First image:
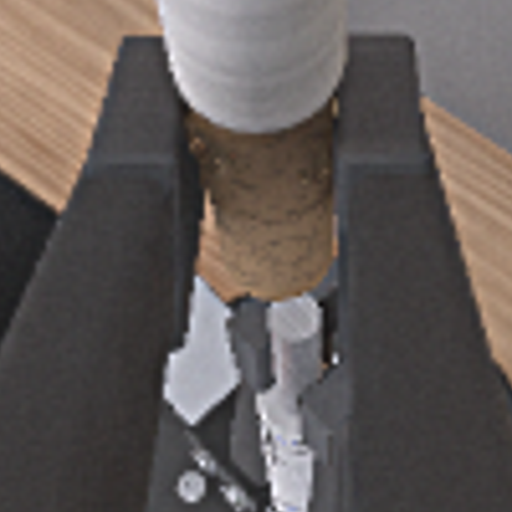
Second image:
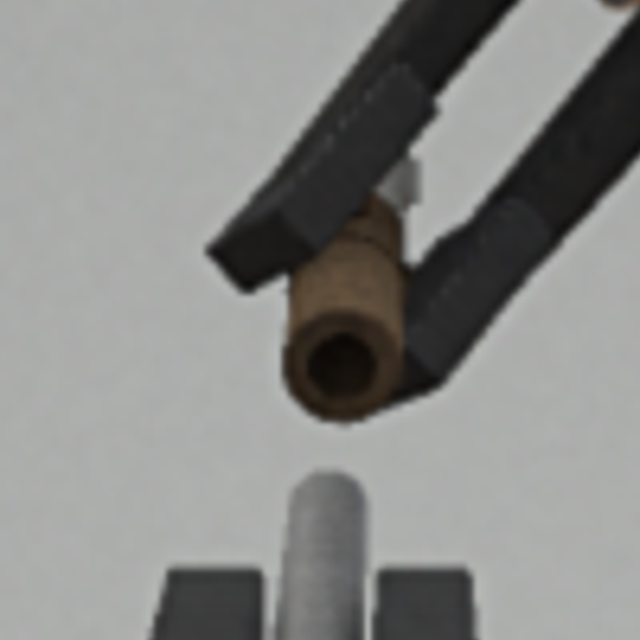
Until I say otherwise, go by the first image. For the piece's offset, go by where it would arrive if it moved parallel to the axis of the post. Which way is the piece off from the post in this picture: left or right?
left
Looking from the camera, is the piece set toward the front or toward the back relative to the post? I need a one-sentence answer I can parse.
It is set toward the front.
